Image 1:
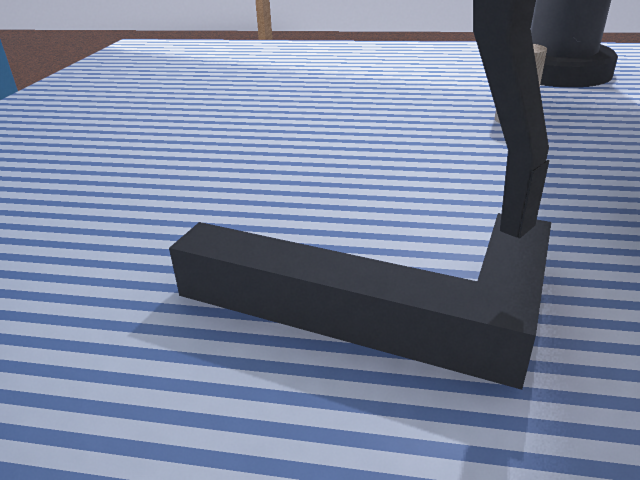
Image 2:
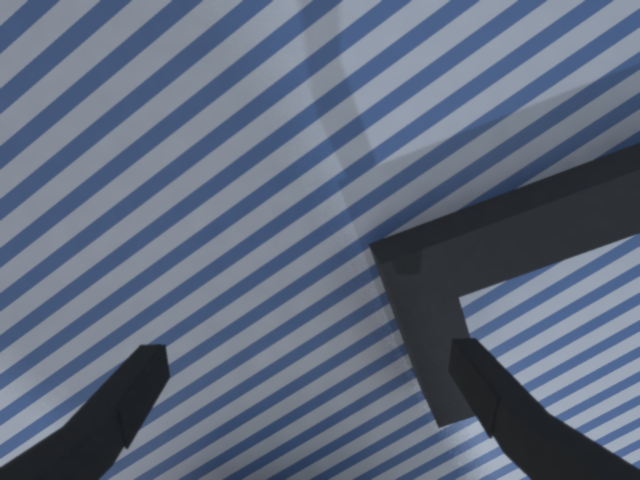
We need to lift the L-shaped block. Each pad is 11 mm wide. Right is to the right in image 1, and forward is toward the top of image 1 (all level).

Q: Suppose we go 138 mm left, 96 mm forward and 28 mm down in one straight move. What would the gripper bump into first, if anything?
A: The L-shaped block
